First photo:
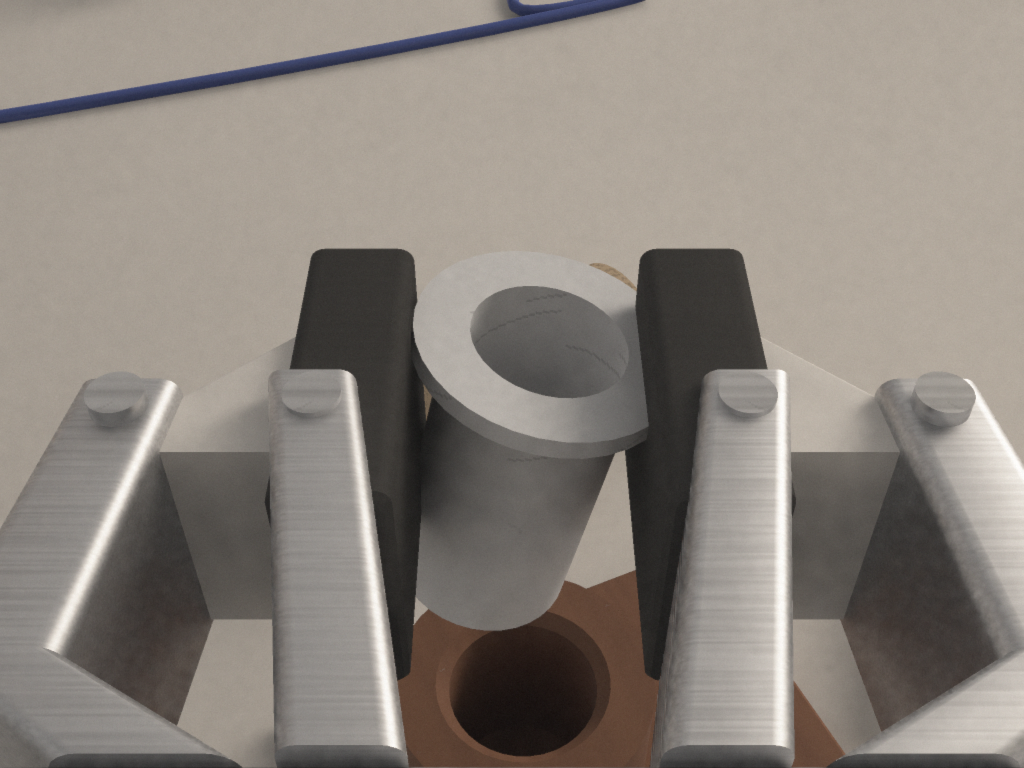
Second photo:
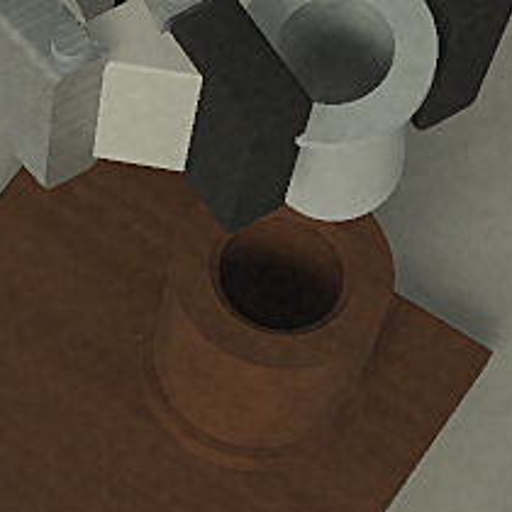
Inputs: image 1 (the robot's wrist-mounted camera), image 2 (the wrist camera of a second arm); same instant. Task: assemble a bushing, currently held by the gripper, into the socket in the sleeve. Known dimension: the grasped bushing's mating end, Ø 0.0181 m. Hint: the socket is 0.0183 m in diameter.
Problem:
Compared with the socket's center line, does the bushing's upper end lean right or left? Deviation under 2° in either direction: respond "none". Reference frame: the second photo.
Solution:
Left
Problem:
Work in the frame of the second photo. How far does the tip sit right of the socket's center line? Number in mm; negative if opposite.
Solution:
2.3
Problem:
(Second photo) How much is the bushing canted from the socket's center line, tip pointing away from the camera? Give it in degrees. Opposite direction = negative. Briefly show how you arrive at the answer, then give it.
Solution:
If it were straight, the bushing would be seen about 32° from end-on
It's seen about 23° from end-on
Its upper end leans 32 - 23 = 9° toward the camera, so its tip points away from the camera
So: 9
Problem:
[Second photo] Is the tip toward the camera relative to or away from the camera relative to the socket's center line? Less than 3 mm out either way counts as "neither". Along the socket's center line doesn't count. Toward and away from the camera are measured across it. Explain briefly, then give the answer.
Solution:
The second photo: tip at (335, 157), socket at (282, 268)
The first photo: tip at (481, 558), socket at (523, 681)
Let g be the gap along the axis, d the offset away from the second photo's camera, and s the offset to the right in the second photo
s ≈ 2.3 mm
In the second photo it looks 16.0 mm out along the axis: 0.48 g + 0.88 d - 0.01 s = 16.0
In the first photo it looks 12.7 mm out along the axis: 0.52 g - 0.57 d + 0.64 s = 12.7
Solving: g = 26.0 mm, d = 4.0 mm
So: Away
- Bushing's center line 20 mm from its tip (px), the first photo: (521, 432)
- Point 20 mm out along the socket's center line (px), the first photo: (524, 584)
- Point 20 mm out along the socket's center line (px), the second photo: (304, 199)
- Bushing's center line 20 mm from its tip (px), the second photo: (335, 93)
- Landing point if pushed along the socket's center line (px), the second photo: (305, 249)
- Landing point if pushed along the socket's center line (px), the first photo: (485, 687)
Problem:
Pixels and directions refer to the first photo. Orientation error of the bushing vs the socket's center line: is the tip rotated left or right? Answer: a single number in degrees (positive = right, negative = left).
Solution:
-12
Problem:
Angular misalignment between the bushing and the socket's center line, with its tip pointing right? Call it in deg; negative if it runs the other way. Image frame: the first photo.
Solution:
-12
